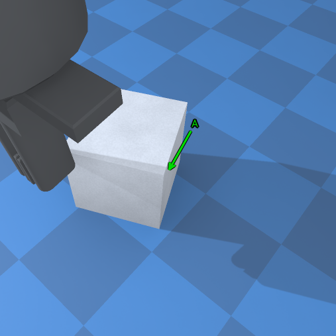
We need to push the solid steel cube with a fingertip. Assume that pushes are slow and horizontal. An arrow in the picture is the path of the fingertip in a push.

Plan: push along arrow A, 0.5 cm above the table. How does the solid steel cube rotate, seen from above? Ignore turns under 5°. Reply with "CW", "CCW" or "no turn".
CW
